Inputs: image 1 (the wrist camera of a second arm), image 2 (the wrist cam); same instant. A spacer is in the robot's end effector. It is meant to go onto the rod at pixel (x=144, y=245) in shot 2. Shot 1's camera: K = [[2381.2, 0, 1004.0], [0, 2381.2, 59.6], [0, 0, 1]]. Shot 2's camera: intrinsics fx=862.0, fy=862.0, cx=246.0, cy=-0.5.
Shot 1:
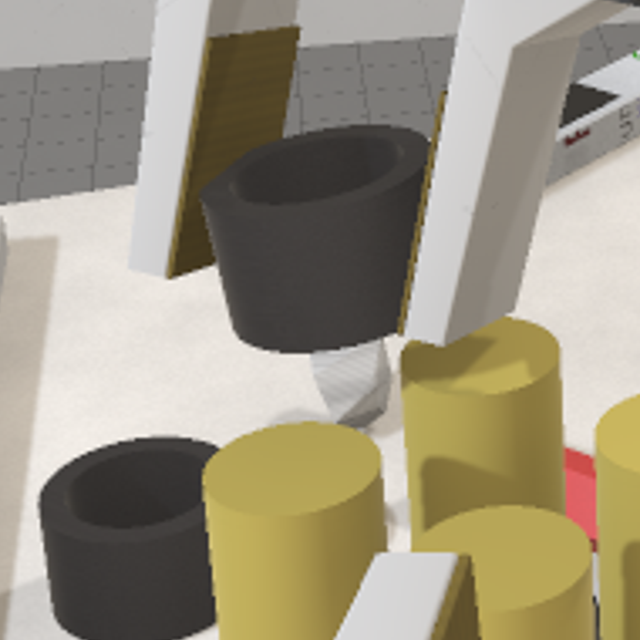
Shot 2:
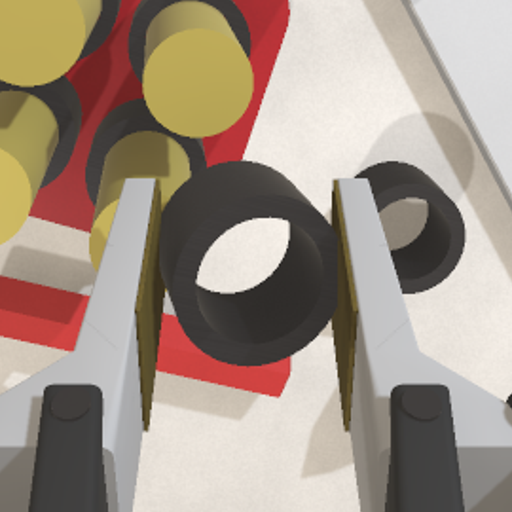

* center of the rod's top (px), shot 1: [480, 354]
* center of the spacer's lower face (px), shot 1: [347, 301]
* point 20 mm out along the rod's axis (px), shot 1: [473, 212]
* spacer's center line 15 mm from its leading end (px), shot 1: [322, 191]
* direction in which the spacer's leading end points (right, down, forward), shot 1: [0.11, 0.93, 0.35]
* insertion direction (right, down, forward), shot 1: [-0.04, 0.92, 0.39]
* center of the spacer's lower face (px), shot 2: [233, 237]
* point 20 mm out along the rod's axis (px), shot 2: [142, 294]
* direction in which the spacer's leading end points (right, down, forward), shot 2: [-0.25, -0.12, 0.96]
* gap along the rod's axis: 7.1 mm
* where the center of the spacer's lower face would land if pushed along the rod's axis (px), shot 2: [230, 222]
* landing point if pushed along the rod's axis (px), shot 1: [350, 351]
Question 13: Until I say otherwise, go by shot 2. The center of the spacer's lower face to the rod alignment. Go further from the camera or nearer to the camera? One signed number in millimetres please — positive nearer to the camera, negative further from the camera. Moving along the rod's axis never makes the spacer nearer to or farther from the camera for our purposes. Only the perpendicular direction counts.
-2.5
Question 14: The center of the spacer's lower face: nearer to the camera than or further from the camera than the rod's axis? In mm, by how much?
nearer, 2.5 mm
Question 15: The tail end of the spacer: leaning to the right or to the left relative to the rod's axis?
right
